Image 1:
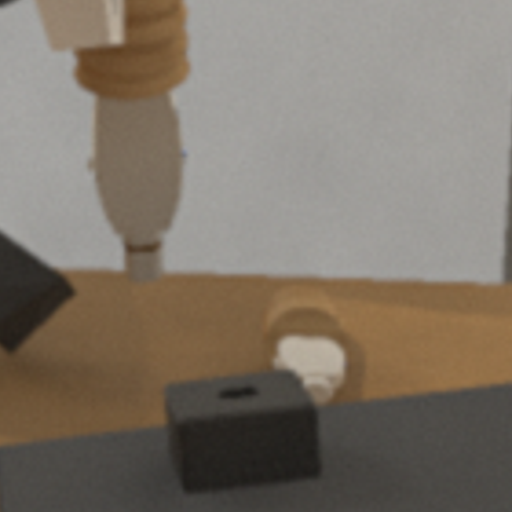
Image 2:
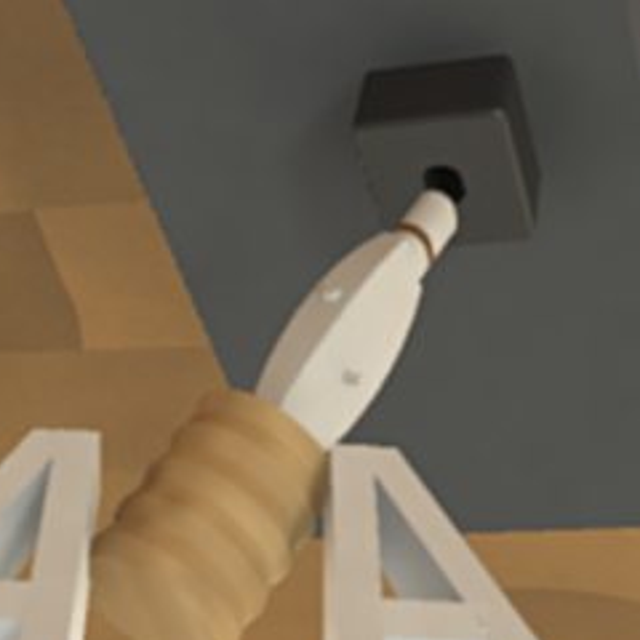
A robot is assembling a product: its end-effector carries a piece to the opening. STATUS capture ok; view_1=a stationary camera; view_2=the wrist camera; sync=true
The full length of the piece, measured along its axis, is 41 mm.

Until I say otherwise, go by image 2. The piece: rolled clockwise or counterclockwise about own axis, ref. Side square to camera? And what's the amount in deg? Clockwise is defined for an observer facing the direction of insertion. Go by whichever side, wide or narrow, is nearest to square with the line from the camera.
Counterclockwise, 36 degrees
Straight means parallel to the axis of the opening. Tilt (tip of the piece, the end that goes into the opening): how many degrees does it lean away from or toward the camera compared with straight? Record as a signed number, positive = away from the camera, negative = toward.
-7°
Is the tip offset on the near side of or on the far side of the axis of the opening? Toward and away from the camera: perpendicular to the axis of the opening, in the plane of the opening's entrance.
Near side
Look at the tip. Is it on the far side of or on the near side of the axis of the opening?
Near side
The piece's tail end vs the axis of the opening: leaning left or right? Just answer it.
Left
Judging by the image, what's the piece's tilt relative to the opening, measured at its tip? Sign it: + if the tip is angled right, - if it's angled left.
20°
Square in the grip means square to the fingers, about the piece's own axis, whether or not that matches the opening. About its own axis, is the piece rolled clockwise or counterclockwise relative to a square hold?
Counterclockwise
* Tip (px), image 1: (144, 274)
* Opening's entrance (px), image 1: (238, 392)
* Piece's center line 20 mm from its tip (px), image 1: (135, 121)
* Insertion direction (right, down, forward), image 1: [0.10, 0.98, 0.19]
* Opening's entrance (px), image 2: (443, 186)
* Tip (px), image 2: (439, 210)
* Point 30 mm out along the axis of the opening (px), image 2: (400, 441)
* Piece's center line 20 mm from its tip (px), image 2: (312, 387)
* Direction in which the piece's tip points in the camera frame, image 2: [0.51, -0.63, 0.59]
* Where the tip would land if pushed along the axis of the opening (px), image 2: (457, 105)
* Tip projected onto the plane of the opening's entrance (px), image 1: (156, 393)
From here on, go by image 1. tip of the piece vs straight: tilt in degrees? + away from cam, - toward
+21°
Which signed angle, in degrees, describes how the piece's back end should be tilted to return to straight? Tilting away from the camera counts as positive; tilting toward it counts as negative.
+21°
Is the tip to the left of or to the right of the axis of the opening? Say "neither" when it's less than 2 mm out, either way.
Left
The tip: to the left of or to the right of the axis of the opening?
Left
